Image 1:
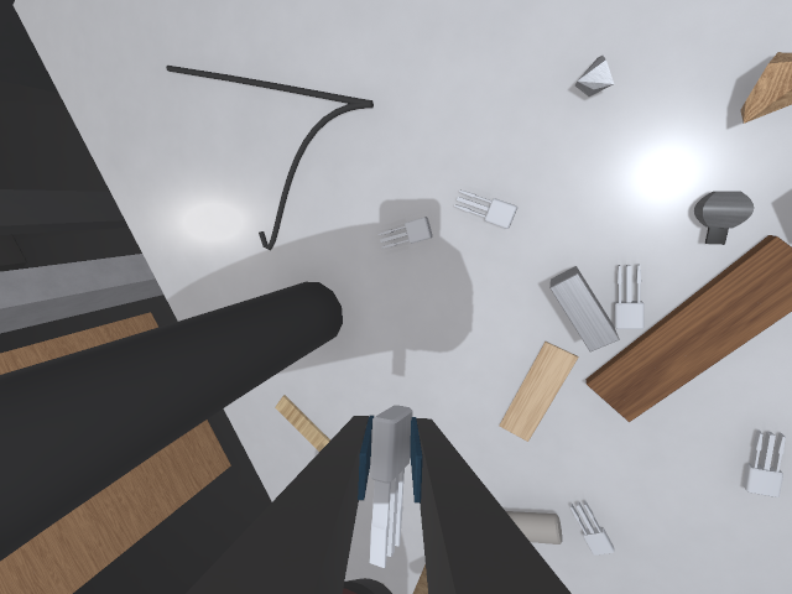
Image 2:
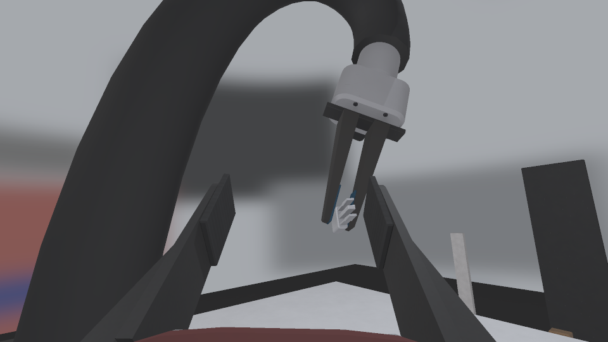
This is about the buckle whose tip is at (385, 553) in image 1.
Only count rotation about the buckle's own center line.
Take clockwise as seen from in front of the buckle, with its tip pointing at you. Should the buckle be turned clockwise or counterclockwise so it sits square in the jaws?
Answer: Clockwise
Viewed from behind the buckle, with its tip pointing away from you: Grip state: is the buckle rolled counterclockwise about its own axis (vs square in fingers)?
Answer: No
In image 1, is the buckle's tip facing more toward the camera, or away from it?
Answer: Away
